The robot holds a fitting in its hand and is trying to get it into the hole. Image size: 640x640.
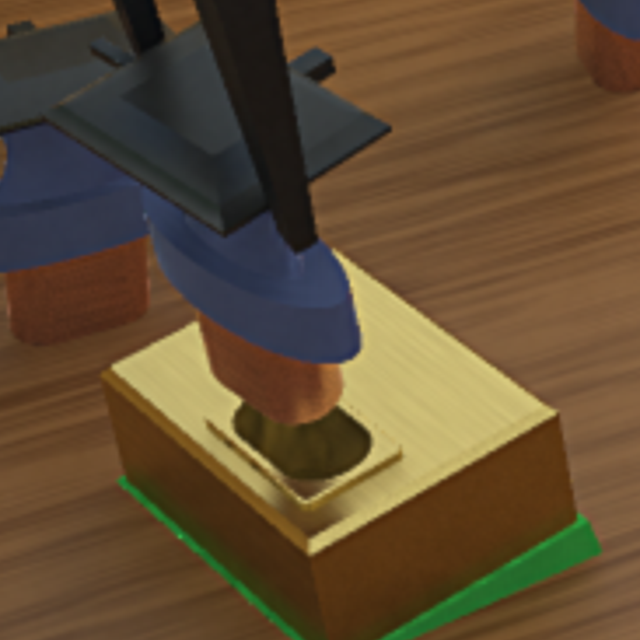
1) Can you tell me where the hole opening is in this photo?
(301, 431)

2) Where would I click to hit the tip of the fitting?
(277, 380)

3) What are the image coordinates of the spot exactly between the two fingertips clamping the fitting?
(224, 150)

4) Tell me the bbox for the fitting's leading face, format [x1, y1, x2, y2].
[214, 337, 341, 424]

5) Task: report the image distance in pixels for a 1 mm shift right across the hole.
5.3

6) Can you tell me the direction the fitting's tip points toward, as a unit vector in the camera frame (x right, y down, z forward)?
[0.11, 0.85, 0.51]

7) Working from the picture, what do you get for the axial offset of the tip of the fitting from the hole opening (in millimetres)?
15.1

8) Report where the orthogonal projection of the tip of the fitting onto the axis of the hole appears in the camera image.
(287, 367)

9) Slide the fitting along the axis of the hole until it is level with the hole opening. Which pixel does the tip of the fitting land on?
(292, 444)

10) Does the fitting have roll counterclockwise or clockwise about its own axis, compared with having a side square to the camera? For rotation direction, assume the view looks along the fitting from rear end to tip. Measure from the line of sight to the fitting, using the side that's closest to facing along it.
Counterclockwise

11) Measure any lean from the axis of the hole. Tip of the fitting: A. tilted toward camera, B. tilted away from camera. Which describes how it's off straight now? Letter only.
B

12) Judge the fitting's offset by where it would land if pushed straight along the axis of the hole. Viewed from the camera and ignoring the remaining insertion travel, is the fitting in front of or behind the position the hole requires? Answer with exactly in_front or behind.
in_front

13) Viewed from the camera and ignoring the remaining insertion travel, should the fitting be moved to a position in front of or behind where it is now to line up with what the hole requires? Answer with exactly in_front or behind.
behind

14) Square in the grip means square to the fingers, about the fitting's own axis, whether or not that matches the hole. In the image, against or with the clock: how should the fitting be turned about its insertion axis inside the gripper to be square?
with the clock

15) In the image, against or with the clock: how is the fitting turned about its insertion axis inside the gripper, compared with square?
against the clock
